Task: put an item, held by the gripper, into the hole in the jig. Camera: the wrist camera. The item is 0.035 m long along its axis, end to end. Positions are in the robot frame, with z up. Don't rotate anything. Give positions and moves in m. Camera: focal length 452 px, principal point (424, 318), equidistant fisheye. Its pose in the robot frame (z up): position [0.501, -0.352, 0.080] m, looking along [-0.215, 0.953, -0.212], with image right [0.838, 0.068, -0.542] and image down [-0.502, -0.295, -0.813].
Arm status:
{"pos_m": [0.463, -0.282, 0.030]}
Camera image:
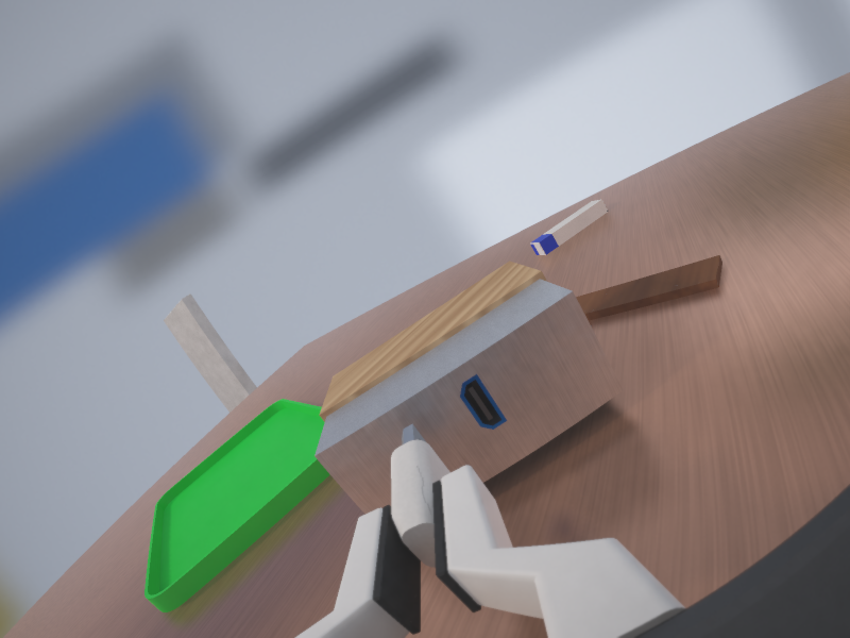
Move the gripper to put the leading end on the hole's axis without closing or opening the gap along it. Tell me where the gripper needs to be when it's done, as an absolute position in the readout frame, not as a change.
[0.481, -0.279, 0.027]

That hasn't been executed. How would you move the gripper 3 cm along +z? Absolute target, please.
[0.463, -0.282, 0.060]
